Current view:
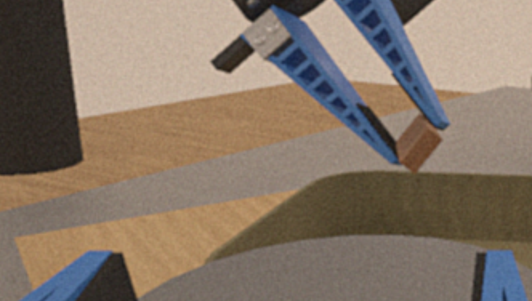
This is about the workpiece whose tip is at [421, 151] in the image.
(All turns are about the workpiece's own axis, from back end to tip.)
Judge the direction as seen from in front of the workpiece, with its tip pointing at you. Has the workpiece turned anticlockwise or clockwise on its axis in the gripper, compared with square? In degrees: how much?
anticlockwise, 9°
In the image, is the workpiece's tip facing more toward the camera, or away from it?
toward
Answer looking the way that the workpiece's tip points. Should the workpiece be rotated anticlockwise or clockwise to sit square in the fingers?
anticlockwise
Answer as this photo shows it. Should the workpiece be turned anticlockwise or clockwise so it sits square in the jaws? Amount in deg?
clockwise, 9°
